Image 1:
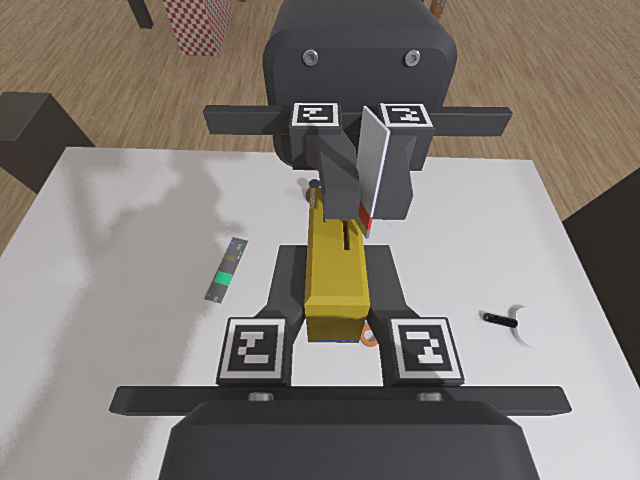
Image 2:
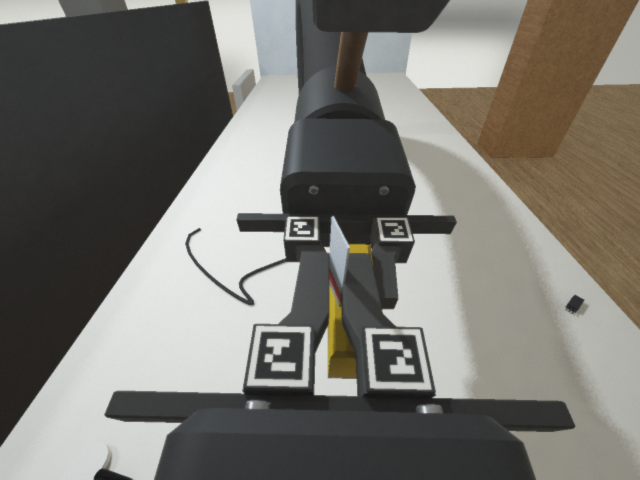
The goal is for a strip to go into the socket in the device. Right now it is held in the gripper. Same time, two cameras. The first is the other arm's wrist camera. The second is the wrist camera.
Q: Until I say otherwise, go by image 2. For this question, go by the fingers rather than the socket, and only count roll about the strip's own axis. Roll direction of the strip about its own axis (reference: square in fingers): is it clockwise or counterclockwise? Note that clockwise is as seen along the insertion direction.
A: Counterclockwise
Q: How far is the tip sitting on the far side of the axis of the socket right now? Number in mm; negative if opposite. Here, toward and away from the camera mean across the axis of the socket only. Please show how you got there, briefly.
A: Image 2: tip at (334, 292), socket at (344, 291)
Image 1: tip at (359, 225), socket at (345, 234)
Let g be the gap along the axis, d the offset away from image 2's camera, and s the offset to the right in image 2
s ≈ -4.0 mm
In image 2 it looks -1.4 mm out along the axis: 0.48 g + 0.88 d + 0.03 s = -1.4
In image 1 it looks 3.4 mm out along the axis: 0.65 g - 0.76 d + 0.01 s = 3.4
Solving: g = 2.2 mm, d = -2.7 mm
=> -2.7
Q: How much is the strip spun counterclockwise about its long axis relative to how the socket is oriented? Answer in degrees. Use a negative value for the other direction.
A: 21
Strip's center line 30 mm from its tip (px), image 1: (371, 144)
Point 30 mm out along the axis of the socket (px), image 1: (354, 157)
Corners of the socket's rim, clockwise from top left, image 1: (342, 219), (347, 219), (349, 249), (344, 249)
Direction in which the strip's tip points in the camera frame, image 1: [0.00, 0.63, 0.78]
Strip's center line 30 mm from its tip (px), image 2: (338, 246)
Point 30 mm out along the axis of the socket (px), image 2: (352, 245)
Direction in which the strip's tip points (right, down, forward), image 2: [-0.01, 0.62, 0.79]
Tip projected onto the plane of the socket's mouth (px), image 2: (334, 295)
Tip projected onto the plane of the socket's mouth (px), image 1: (358, 229)
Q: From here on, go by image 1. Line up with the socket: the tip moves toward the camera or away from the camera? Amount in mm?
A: Toward, 2.7 mm
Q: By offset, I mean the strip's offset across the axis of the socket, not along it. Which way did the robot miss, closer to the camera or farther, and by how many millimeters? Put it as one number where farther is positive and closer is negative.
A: +2.7 mm
